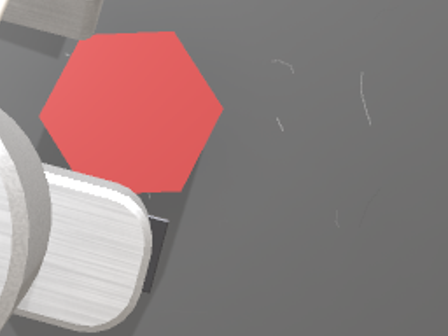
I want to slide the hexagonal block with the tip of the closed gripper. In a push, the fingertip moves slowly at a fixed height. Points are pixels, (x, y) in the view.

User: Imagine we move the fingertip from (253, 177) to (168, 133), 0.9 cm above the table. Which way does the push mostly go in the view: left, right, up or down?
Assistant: left

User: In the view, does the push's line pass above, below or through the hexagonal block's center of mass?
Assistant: Through it

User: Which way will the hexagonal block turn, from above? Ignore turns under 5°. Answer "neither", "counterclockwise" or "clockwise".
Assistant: neither
